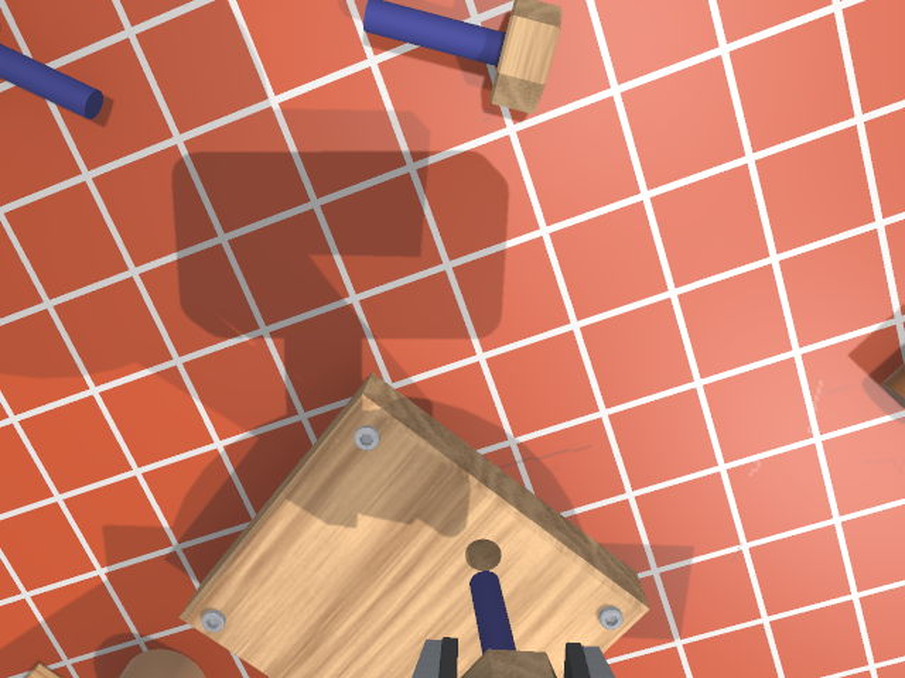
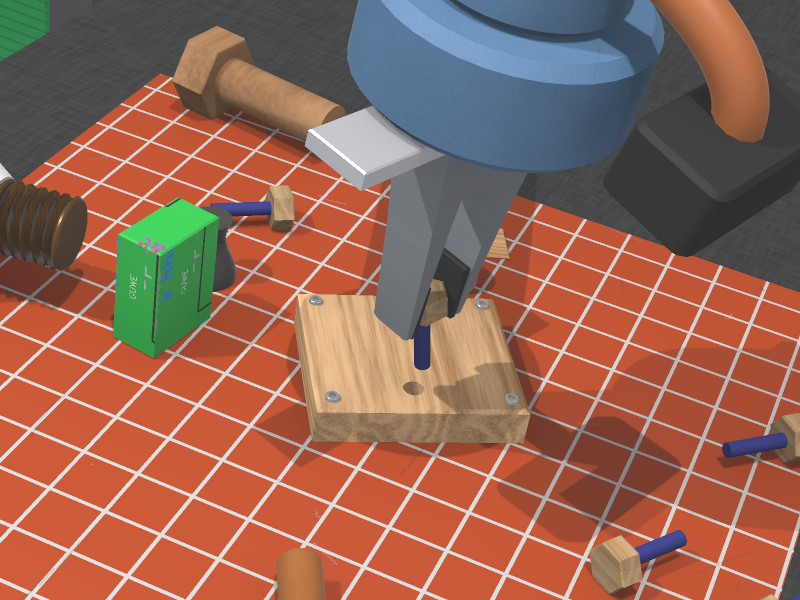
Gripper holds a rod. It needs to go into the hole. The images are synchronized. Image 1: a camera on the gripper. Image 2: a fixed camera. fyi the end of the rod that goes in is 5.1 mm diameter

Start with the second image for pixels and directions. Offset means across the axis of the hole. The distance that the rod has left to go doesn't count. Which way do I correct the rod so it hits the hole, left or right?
left
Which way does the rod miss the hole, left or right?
right
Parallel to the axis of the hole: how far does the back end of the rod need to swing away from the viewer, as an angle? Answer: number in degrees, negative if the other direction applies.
+4
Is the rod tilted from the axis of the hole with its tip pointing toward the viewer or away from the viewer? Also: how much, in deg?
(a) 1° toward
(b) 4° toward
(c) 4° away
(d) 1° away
c
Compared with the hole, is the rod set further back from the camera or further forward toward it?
Further forward
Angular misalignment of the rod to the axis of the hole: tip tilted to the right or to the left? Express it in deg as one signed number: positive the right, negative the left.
+8
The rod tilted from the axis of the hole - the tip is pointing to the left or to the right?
Right
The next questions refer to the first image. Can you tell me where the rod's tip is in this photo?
(484, 582)
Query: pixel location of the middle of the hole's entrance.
(483, 555)
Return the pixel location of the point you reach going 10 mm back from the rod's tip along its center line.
(493, 625)
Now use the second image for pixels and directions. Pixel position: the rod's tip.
(422, 364)
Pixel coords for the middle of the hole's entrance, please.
(413, 388)
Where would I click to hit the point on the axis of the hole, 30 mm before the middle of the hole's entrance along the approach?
(427, 313)
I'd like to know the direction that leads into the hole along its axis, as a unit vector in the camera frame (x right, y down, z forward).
[-0.14, 0.80, 0.58]
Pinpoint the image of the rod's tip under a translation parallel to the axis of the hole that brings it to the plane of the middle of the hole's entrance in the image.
(417, 391)
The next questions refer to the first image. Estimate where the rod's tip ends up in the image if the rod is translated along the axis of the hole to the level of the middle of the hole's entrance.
(484, 547)
